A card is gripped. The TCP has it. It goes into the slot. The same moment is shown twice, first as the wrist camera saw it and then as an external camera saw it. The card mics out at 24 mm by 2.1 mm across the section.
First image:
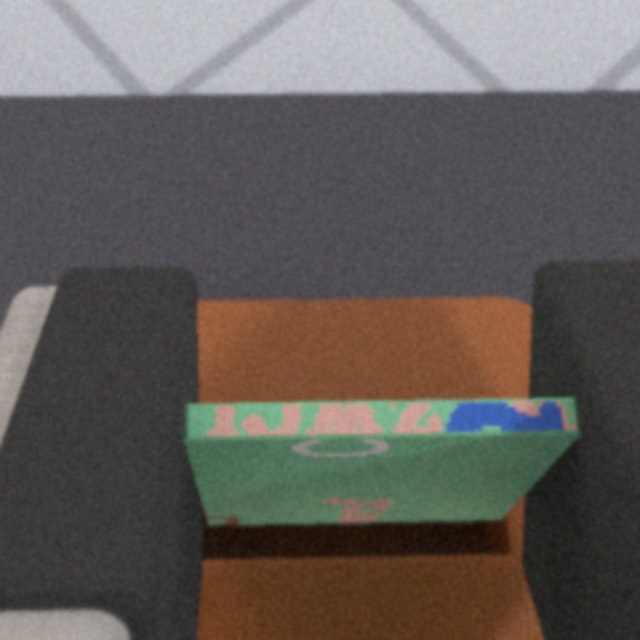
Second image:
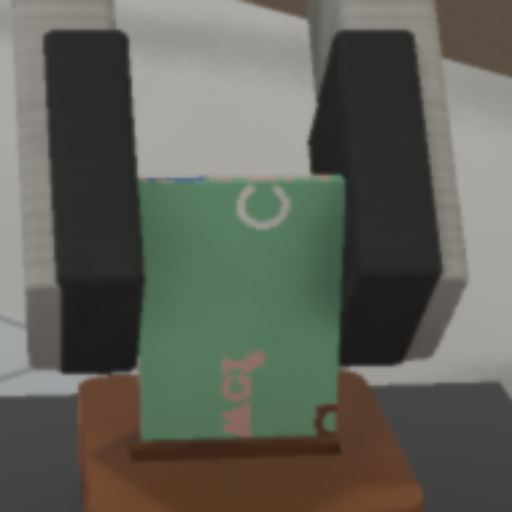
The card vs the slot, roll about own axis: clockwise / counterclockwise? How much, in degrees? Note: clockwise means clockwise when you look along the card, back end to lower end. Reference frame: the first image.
0°

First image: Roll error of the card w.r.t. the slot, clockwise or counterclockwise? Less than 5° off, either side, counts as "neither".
neither

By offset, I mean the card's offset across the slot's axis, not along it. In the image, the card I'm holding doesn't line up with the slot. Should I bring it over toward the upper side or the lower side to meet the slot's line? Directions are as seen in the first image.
lower

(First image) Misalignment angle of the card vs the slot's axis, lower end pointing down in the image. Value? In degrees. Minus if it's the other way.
0
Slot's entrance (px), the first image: (353, 528)
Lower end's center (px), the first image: (354, 508)
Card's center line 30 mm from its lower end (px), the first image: (380, 425)
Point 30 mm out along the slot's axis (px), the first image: (378, 453)
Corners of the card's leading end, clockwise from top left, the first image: (209, 497), (498, 492), (500, 519), (209, 525)
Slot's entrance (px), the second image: (236, 449)
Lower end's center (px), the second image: (237, 435)
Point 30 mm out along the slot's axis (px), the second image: (239, 213)
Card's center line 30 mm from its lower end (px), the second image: (241, 195)
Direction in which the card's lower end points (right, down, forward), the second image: [-0.03, 0.88, 0.47]
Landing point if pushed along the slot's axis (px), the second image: (237, 453)
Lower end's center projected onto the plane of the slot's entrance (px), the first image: (353, 513)

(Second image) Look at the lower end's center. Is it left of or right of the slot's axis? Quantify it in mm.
Right, 0.1 mm
